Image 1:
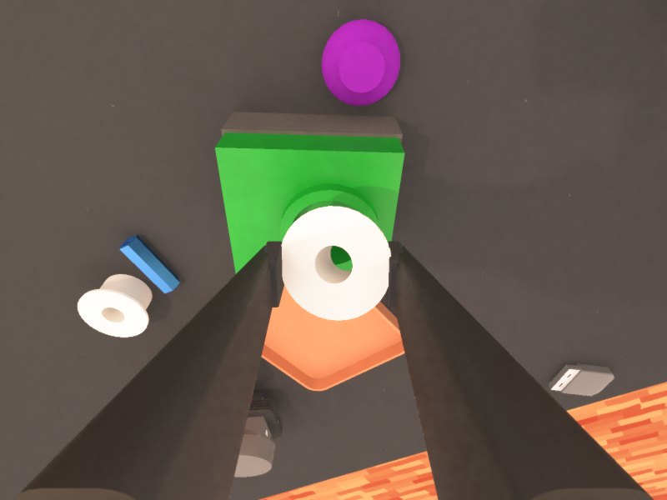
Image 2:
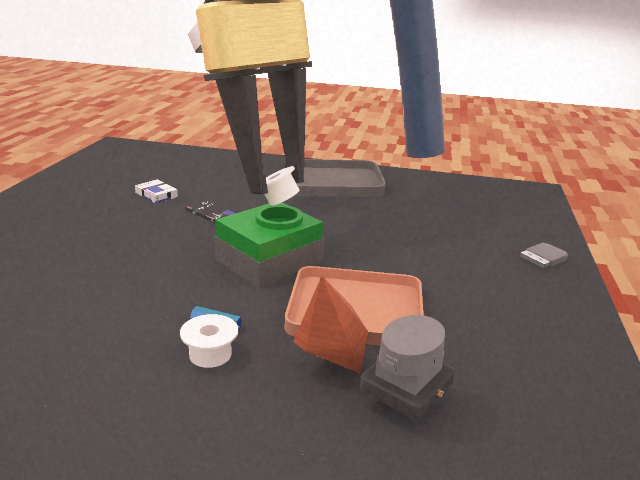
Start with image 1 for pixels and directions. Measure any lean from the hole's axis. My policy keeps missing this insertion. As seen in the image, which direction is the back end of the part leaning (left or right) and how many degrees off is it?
Left, 14.1 degrees

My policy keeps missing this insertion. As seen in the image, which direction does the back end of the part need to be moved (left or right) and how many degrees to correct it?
Right, 14.1 degrees

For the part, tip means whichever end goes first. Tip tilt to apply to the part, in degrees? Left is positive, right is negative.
+14.1°

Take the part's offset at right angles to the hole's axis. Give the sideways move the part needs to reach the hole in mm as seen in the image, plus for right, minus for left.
-8.2 mm

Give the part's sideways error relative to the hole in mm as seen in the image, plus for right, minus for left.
+8.2 mm

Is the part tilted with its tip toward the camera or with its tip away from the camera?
It's tilted 27.1° with its tip away from the camera.
